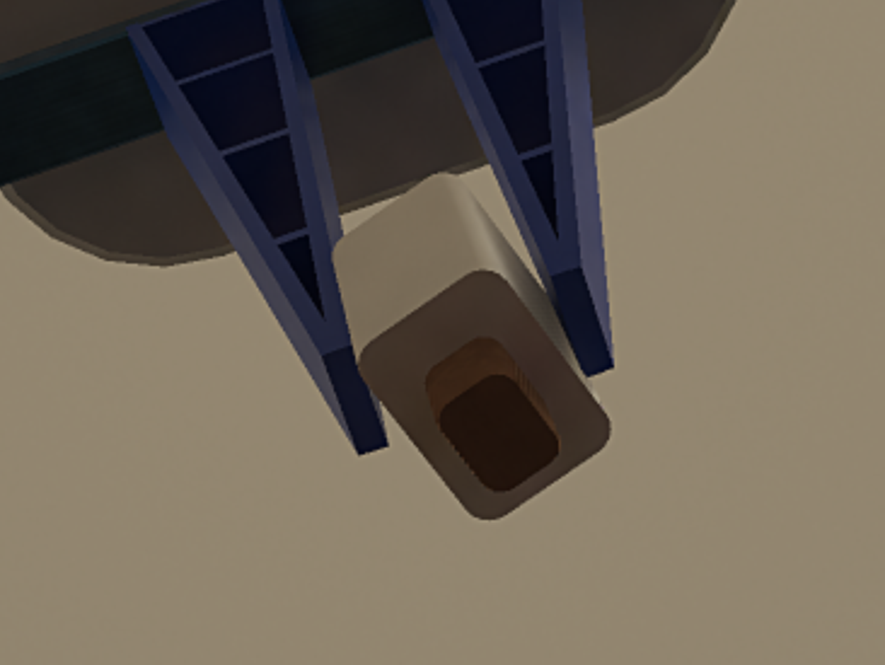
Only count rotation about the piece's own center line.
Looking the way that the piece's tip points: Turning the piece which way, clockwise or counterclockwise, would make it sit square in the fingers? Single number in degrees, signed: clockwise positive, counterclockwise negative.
-17
